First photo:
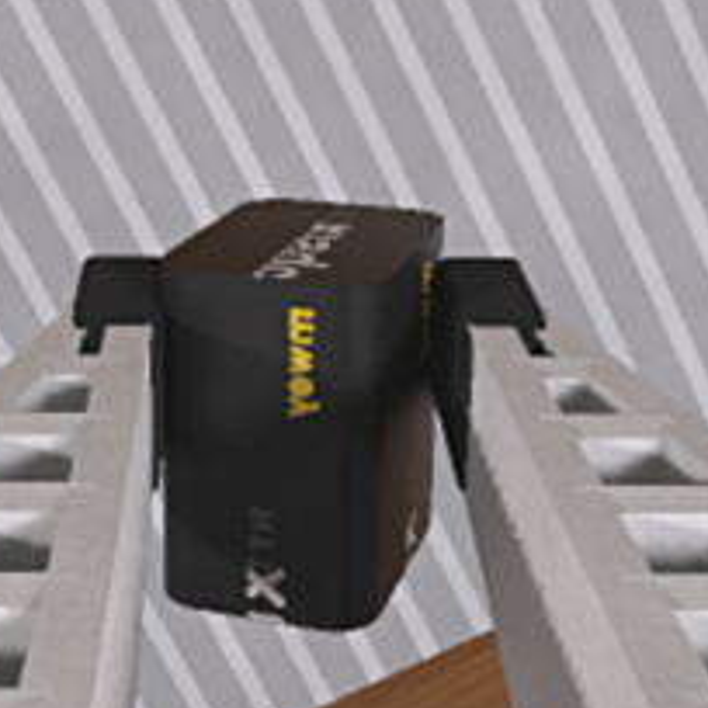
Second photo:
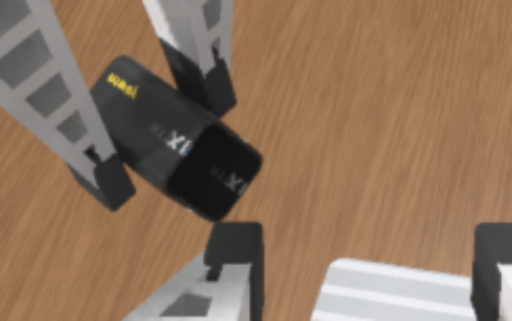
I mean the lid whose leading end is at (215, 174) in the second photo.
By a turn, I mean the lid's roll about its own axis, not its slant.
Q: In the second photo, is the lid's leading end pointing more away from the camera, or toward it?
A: Toward
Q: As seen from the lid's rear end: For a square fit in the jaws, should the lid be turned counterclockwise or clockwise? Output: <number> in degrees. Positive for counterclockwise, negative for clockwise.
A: 19
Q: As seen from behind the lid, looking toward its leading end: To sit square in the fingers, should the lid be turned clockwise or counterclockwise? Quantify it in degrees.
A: Counterclockwise, 19 deg
